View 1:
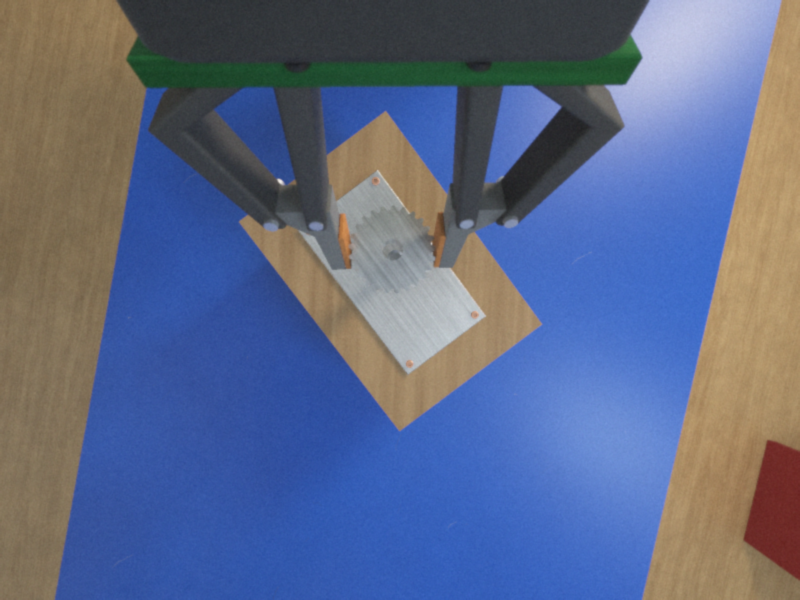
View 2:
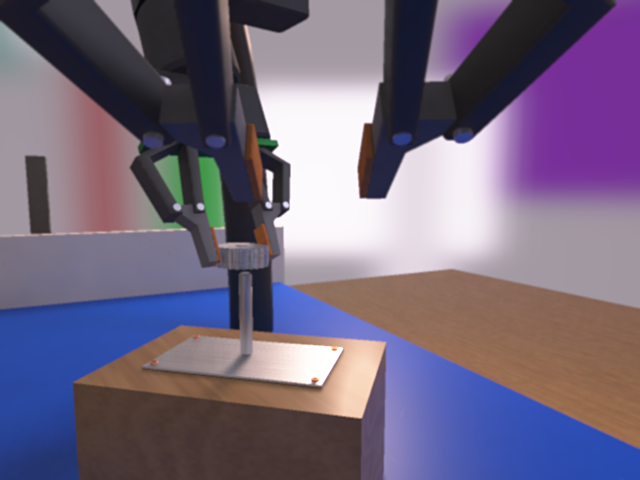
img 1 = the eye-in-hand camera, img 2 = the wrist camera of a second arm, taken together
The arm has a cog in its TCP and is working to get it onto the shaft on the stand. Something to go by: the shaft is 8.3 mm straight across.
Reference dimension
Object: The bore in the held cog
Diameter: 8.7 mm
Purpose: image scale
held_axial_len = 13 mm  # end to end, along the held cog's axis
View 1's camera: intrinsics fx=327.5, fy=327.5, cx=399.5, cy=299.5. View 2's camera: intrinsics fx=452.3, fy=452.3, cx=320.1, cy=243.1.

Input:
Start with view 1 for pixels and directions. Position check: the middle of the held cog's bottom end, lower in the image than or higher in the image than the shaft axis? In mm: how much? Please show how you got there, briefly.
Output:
Leading end at [391, 253], shaft at [395, 258]
Gap along the axis ≈ 5.0 mm
Pushed straight on, it lands at [391, 254]
Its miss has a component of 4.0 px toward the top of the picture
Scale that way ≈ 2.14 px/mm
Offset = 4.0 / 2.14 = 1.9 mm
Answer: 1.9 mm higher

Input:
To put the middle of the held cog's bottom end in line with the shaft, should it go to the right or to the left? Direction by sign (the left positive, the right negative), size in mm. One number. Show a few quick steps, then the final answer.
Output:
Leading end at [391, 253], shaft at [395, 258]
Gap along the axis ≈ 5.0 mm
Pushed straight on, it lands at [391, 254]
Its miss has a component of 3.9 px to the left
Scale that way ≈ 2.13 px/mm
Offset = 3.9 / 2.13 = 1.8 mm
Answer: -1.8

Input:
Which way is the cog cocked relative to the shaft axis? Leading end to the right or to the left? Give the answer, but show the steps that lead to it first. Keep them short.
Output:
Leading end at [391, 253]
10 mm back along its center line: [392, 250]
If it were straight, that would be at [391, 250]
The difference has a component of 0.7 px to the right
At about 2.37 px/mm, that's 0.7 / 2.37 = 0.3 mm
Its back end leans asin(0.3 / 10) = 2° that way, so its leading end points to the left
Answer: Left

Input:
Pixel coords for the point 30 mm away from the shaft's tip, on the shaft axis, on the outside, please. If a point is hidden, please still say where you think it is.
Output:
[396, 250]

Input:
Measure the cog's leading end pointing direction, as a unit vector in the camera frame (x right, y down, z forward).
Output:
[-0.05, -0.04, 1.00]

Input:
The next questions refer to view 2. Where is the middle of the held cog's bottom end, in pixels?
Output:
[241, 265]

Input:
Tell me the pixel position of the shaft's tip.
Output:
[245, 272]

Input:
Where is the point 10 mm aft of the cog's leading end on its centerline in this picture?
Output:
[241, 250]

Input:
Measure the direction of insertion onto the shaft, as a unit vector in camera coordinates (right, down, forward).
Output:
[0.00, 0.99, 0.11]

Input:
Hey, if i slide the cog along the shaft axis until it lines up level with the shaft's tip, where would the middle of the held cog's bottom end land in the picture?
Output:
[241, 272]

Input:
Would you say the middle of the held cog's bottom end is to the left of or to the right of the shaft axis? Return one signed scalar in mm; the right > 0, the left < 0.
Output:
-2.5
